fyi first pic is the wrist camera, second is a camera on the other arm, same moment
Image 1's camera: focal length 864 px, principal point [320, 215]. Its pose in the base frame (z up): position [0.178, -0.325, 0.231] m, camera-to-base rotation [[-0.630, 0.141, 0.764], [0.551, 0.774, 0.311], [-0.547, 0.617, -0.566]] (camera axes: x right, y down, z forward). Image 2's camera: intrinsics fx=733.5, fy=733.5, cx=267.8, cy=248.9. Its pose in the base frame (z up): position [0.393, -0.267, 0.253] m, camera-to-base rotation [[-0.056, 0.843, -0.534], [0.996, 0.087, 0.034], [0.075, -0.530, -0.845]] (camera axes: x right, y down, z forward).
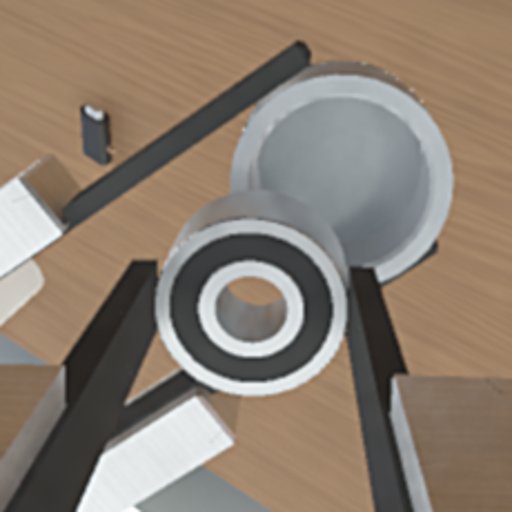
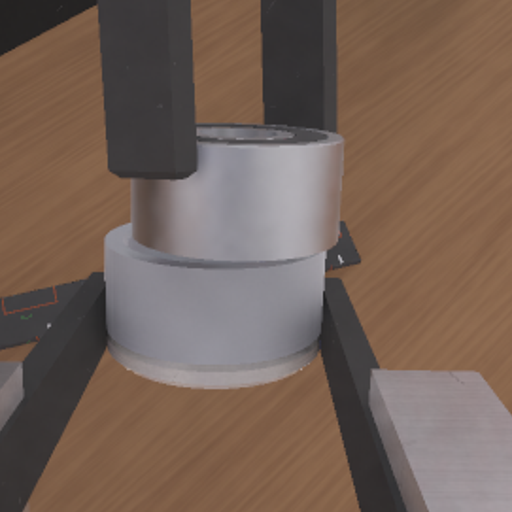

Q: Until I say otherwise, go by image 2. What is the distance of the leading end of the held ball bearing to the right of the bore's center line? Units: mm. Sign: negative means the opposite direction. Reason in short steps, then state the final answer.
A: Leading end at [235, 233], bore at [216, 238]
Gap along the axis ≈ 6.9 mm
Pushed straight in, it lands at [234, 270]
Its miss has a component of 18.6 px to the right
Scale that way ≈ 5.19 px/mm
Offset = 18.6 / 5.19 = 3.6 mm
Answer: 3.6

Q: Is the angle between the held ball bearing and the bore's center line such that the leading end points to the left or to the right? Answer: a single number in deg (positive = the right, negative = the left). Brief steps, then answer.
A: Leading end at [235, 233]
10 mm back along its center line: [237, 176]
If it were straight, that would be at [237, 176]
The difference has a component of 0.0 px to the right
At about 5.83 px/mm, that's 0.0 / 5.83 = 0.0 mm
Its rear end leans asin(0.0 / 10) = 0° that way
Answer: 0

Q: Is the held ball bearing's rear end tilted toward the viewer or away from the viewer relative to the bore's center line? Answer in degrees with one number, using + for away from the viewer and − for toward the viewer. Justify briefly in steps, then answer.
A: Leading end at [235, 233]
10 mm back along its center line: [237, 176]
If it were straight, that would be at [237, 176]
The difference has a component of 0.0 px away from the viewer
At about 0.95 px/mm, that's 0.0 / 0.95 = 0.0 mm
Its rear end leans asin(0.0 / 10) = 0° that way
Answer: 0

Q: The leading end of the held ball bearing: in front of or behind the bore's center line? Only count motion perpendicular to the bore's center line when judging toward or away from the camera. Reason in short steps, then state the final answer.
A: Image 2: leading end at [235, 233], bore at [216, 238]
Image 1: leading end at [258, 274], bore at [341, 186]
Let g be the gap along the axis, d the offset away from image 2's camera, and s the offset to the right in image 2
s ≈ 3.6 mm
In image 2 it looks 0.9 mm out along the axis: 0.97 g + 0.24 d = 0.9
In image 1 it looks -18.2 mm across the axis (right is positive): 0.85 d + 0.52 s = -18.2
Solving: g = 6.8 mm, d = -23.6 mm
Answer: In front

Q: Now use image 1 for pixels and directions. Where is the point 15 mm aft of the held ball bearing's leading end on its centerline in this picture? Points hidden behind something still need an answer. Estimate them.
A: [252, 304]

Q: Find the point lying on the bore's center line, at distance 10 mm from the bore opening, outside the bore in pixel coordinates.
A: [342, 200]

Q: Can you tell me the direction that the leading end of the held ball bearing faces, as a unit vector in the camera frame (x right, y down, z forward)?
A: [0.00, -0.31, 0.95]

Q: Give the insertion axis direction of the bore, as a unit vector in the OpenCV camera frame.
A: [0.00, -0.31, 0.95]

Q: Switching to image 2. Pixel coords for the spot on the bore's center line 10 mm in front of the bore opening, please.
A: [217, 190]

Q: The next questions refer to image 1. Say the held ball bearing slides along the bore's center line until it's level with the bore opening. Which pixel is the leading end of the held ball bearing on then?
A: [260, 262]
